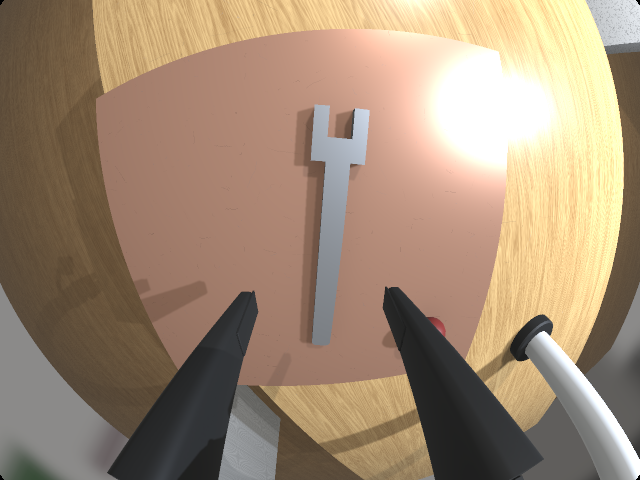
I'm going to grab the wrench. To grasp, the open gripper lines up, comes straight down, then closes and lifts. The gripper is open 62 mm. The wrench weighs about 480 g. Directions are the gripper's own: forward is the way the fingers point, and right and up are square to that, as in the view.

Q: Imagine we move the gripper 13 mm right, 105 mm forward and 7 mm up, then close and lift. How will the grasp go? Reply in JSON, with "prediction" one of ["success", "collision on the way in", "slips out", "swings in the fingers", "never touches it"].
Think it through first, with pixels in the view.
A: Open fingertips: (297, 222) and (369, 220)
Their height above the table: 7 mm
Way in: clear.
The fingers overlap it by 4 mm from their tips.
Width at the pads: 20 mm
Once gripped, the pads press on it about 5° from head-on.
Weight: about 480 g
Center of mass: (331, 233), 11 mm horizontally from the middle of where it's gripped
The pads can hold that.
Answer: {"prediction": "success"}

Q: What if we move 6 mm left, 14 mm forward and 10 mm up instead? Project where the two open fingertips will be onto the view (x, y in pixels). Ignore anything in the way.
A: (249, 269) and (368, 266)

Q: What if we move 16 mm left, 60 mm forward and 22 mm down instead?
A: (257, 279) and (340, 277)
